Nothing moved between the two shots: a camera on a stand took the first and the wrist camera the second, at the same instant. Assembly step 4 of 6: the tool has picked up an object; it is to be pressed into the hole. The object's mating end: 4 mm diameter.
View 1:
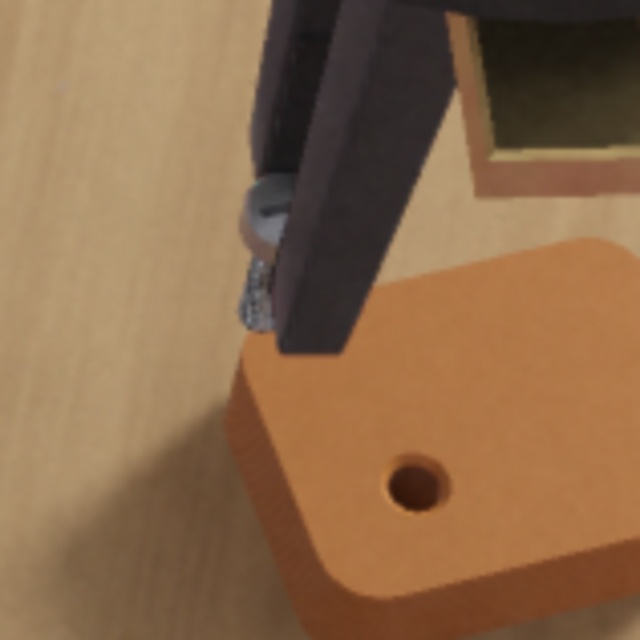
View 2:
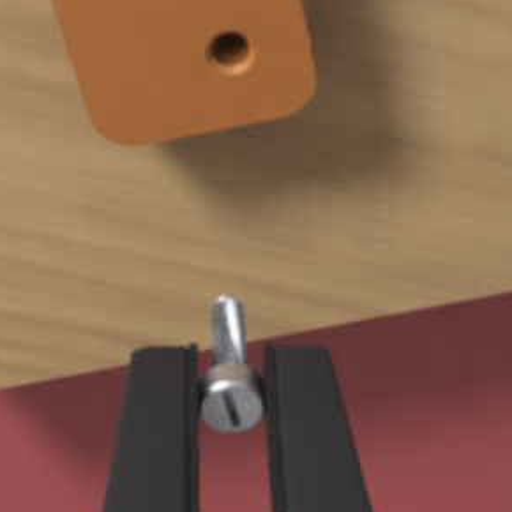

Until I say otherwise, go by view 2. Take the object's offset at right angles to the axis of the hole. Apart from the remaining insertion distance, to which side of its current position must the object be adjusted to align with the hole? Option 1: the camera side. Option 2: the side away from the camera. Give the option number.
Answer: 1

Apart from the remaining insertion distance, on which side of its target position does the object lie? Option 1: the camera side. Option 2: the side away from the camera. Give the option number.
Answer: 2

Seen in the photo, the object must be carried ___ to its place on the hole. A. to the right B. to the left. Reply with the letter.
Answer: A

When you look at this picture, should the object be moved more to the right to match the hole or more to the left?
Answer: right
